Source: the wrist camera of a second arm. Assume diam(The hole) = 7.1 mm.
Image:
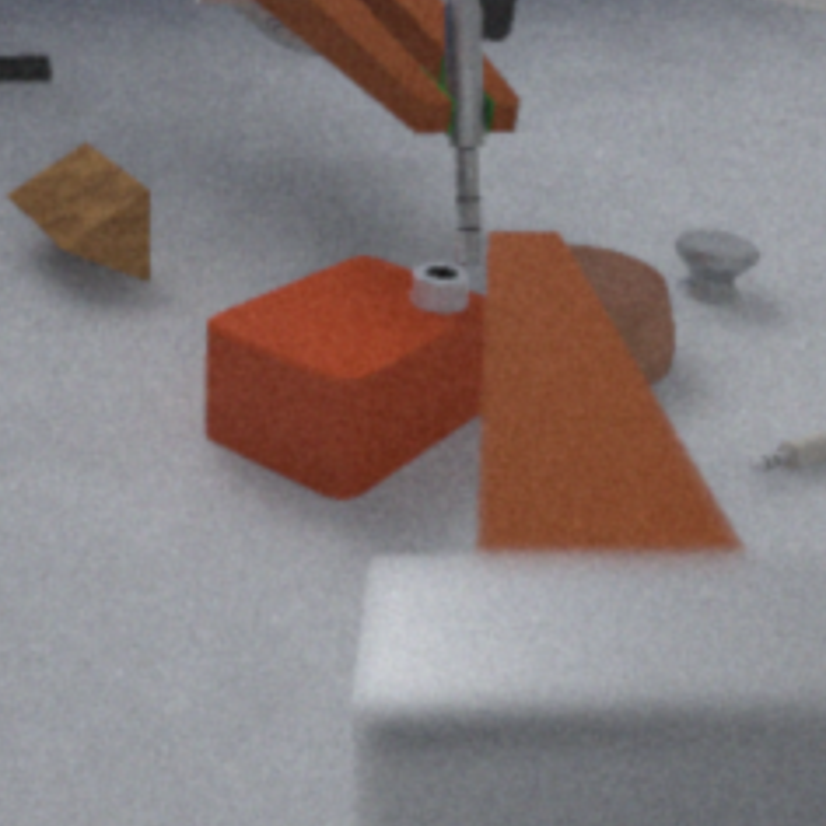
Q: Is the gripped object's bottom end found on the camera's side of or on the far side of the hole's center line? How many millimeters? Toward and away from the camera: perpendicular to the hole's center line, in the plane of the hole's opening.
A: Hard to tell from this view: somewhere between 19.0 mm to the camera's side and 8.0 mm to the camera's side. I'd look again from closer, or from another side.

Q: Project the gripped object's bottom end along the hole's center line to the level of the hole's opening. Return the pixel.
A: (466, 293)

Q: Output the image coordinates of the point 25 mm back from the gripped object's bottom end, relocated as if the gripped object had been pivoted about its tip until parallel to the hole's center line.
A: (480, 171)

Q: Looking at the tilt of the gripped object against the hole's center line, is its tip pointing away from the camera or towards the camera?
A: Towards

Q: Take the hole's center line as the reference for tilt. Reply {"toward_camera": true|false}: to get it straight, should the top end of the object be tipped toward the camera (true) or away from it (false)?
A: {"toward_camera": true}

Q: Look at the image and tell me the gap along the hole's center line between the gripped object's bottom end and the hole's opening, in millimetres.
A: 7.7

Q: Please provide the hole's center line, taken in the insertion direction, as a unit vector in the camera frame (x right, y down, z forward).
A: [-0.11, 0.91, 0.39]

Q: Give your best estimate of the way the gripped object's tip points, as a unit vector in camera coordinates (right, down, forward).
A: [0.03, 0.99, 0.12]

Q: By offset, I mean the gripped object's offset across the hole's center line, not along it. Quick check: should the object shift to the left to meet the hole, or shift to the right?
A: It should shift to the left.

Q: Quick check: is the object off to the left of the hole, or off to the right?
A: It's off to the right.

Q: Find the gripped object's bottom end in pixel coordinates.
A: (469, 265)

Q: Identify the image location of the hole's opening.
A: (441, 272)

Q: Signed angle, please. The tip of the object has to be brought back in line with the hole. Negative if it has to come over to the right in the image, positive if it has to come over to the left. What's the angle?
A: 8°

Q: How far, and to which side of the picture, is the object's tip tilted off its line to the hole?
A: 8° to the right
